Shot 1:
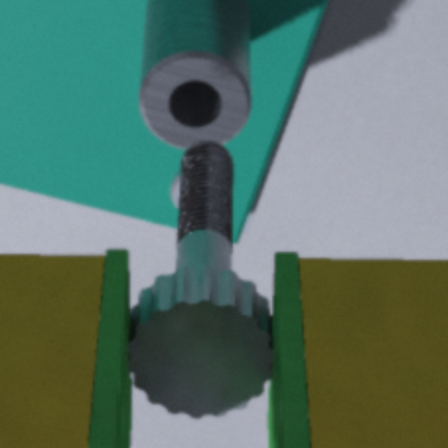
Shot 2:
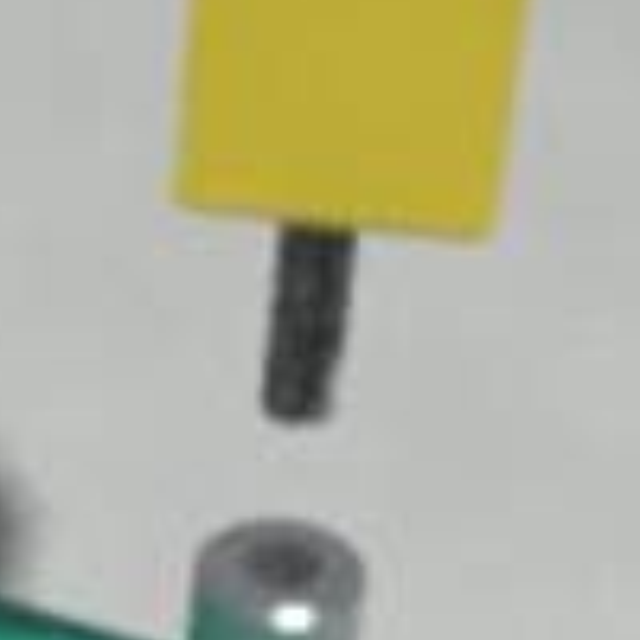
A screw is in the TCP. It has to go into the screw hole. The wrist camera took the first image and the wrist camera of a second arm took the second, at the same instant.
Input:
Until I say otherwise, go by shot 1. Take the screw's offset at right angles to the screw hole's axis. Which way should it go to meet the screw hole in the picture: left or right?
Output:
Left
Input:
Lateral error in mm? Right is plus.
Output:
1 mm
